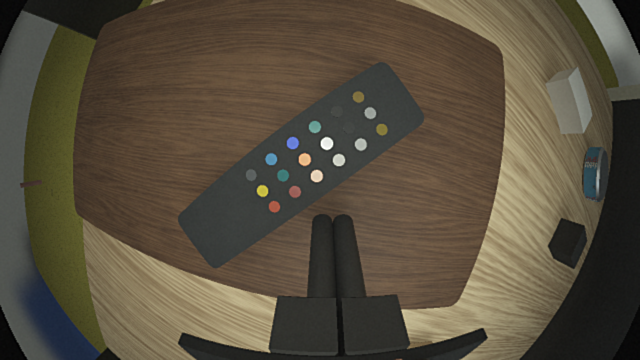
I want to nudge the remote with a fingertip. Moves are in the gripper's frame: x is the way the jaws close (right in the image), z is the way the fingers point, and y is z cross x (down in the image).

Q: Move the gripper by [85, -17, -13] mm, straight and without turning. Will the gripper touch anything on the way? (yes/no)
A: no
